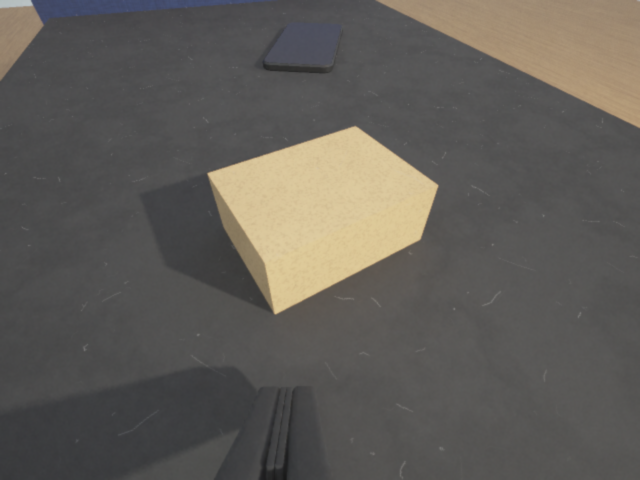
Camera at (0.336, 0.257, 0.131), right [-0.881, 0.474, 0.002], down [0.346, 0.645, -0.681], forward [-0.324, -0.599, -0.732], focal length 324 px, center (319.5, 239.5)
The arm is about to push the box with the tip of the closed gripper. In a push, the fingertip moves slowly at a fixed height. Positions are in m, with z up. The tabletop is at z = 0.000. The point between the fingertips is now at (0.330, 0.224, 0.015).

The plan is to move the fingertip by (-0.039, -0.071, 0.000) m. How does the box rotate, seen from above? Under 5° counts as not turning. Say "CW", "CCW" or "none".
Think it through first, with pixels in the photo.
The push goes from (287, 408) to (299, 232).
In the photo, it goes mostly up.
The center of mass is at (320, 208). Projected to the push's height, it's at (320, 213).
The push's line passes left of the center of mass.
Pushing up, left of the center of mass, turns it clockwise.
Answer: CW
